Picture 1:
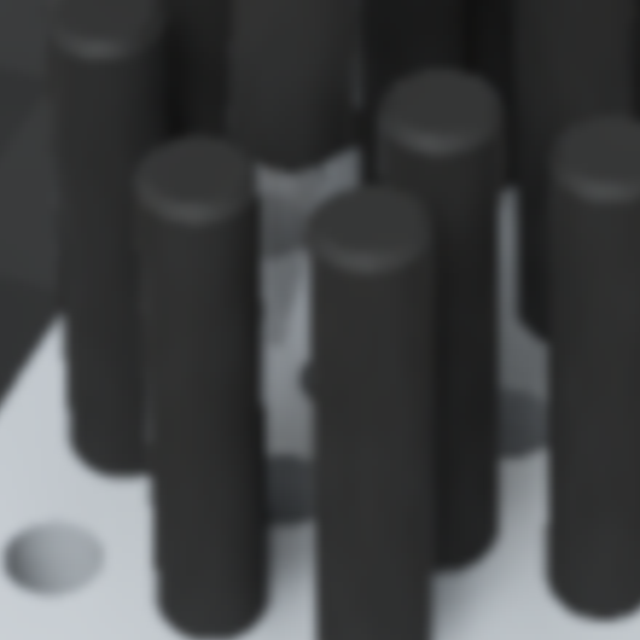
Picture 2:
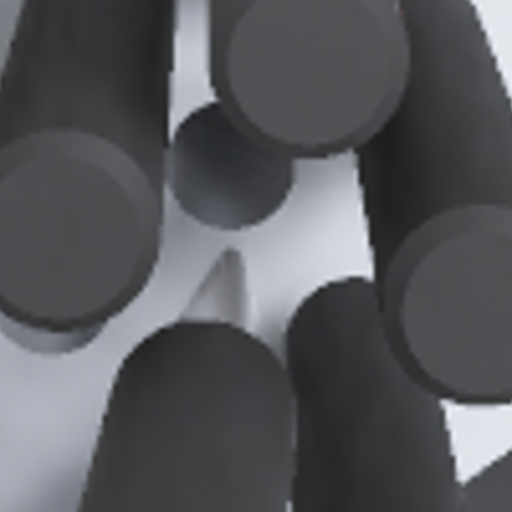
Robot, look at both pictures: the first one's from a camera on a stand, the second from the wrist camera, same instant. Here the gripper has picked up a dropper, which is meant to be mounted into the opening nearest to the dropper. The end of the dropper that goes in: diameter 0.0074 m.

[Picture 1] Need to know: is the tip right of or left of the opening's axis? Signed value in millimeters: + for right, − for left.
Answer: -0.1

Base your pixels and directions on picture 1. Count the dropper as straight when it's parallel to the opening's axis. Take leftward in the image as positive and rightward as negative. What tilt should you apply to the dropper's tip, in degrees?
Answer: -3°

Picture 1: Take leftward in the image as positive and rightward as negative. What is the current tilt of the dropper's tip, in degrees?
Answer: 3°

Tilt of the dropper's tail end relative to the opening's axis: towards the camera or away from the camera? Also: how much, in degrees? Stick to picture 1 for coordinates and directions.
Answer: 2 degrees away

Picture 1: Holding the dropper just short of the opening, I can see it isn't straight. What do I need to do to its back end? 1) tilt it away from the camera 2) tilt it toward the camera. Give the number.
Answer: 2

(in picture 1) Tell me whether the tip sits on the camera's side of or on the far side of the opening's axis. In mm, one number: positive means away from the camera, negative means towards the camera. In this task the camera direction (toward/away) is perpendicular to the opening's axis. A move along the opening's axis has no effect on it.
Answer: 0.2
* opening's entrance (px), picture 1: [282, 490]
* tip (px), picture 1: [277, 340]
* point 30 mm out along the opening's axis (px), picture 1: [275, 234]
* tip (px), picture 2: [231, 260]
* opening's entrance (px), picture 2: [230, 164]
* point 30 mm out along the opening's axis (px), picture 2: [232, 333]
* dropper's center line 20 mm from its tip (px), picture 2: [206, 392]
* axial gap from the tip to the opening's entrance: 17.7 mm
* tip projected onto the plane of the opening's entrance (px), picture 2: [230, 168]
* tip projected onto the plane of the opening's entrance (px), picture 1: [281, 488]

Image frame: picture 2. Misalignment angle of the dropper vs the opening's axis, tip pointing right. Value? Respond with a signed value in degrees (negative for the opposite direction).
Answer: 4
